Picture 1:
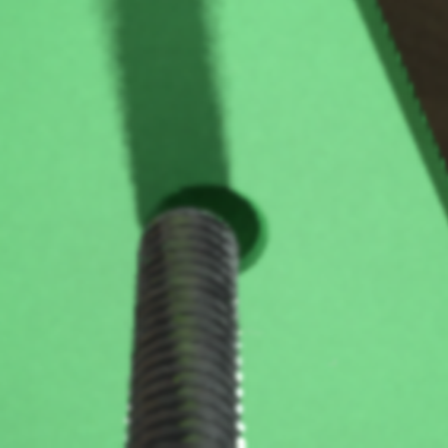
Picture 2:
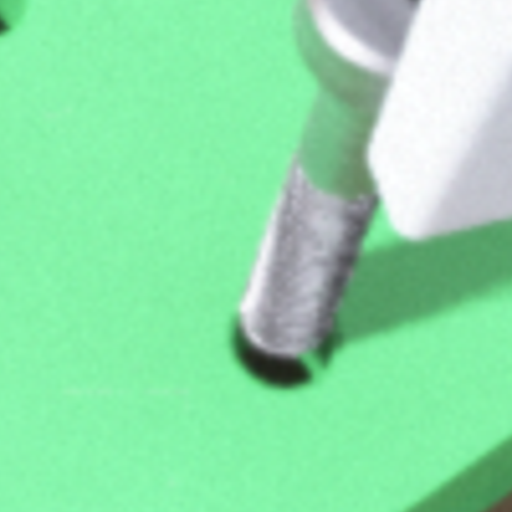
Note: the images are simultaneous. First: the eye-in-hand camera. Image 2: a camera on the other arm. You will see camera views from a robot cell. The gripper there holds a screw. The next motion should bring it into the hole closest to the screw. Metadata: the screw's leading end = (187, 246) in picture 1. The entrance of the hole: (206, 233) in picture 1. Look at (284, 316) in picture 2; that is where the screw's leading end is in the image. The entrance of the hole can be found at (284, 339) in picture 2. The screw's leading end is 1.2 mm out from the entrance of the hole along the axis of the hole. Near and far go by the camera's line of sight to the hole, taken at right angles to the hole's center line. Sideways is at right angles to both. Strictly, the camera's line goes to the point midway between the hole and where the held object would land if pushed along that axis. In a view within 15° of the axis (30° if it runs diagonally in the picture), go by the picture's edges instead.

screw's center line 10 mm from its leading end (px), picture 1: (184, 381)
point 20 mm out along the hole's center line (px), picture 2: (334, 198)
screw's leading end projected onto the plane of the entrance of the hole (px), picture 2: (281, 324)
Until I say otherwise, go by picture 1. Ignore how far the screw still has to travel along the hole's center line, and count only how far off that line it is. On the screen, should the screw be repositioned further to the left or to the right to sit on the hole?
It should be repositioned further to the right.
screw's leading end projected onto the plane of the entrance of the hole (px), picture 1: (187, 231)
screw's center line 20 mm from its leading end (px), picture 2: (341, 166)
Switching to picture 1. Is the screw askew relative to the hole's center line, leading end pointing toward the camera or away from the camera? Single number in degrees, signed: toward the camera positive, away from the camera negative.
-2
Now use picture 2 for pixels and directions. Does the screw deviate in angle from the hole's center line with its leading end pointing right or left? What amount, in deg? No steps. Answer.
1° left
